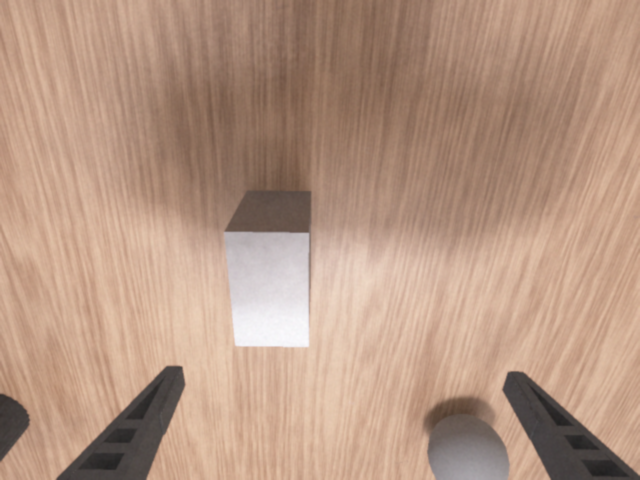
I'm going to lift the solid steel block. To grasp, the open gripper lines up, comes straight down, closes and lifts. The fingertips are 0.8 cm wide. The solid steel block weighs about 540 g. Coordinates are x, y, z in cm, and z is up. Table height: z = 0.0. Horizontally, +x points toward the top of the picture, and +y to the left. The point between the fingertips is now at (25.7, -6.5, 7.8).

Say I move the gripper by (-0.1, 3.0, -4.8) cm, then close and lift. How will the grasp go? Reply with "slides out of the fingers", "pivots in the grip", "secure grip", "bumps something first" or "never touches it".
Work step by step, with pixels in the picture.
Open fingertips: (151, 292) and (386, 297)
Their height above the table: 3.0 cm
Way in: clear.
The fingers overlap it by 1.7 cm from their tips.
Width at the pads: 2.9 cm
Once gripped, the pads press on it head-on.
Weight: about 540 g
Center of mass: (275, 263), 1.2 cm horizontally from the middle of where it's gripped
The pads can hold that.
Answer: secure grip

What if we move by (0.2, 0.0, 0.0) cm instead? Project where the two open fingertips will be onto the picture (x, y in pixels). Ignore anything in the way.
(183, 370) and (505, 375)

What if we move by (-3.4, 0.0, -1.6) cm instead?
(211, 408) and (468, 412)
